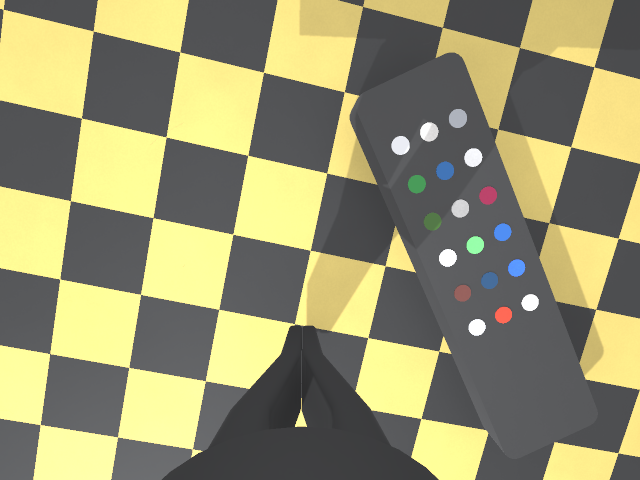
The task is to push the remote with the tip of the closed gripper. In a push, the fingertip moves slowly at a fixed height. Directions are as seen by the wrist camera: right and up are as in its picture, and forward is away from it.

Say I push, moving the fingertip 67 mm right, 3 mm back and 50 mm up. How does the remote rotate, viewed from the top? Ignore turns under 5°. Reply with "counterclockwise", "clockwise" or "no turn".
clockwise

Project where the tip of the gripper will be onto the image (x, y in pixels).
[465, 232]

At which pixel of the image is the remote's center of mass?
[474, 267]
